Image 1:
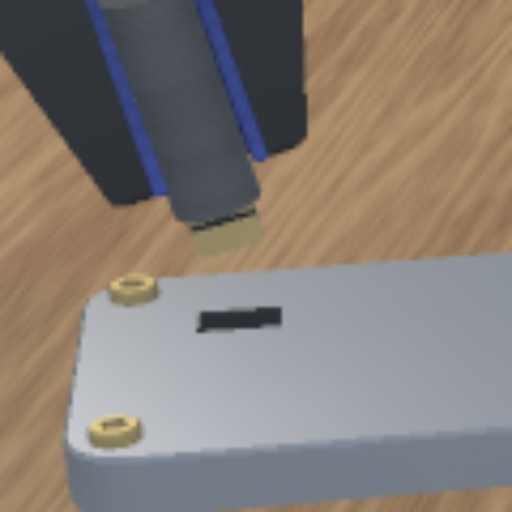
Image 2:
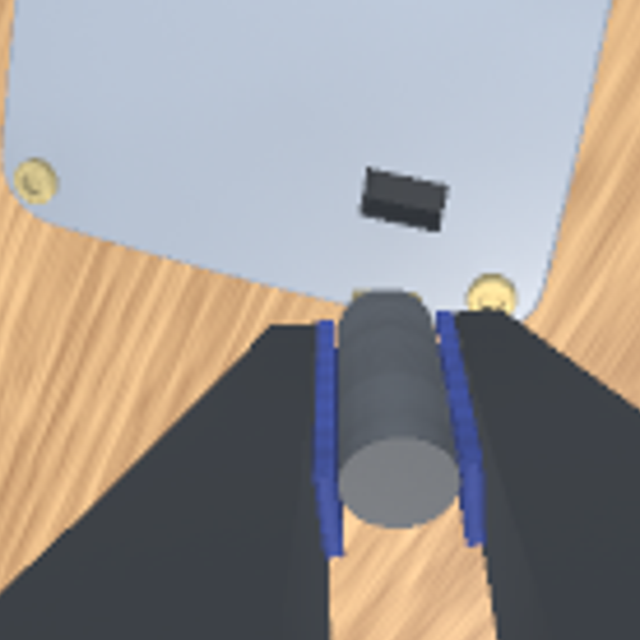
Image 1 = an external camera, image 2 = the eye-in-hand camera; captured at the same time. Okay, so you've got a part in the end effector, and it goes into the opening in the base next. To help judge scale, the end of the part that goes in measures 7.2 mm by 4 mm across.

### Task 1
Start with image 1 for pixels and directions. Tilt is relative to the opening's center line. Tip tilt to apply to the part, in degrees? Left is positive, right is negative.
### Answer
+12°
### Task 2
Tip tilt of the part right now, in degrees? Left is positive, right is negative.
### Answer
-12°
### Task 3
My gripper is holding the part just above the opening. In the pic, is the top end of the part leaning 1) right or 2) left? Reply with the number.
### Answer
2
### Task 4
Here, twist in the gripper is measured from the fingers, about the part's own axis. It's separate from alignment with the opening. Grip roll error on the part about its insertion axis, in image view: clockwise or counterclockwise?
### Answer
clockwise
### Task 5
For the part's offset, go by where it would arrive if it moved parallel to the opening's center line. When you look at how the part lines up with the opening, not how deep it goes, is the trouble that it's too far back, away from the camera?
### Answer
Yes
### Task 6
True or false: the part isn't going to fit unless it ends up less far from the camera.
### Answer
True
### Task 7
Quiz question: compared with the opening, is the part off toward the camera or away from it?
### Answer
Away from it
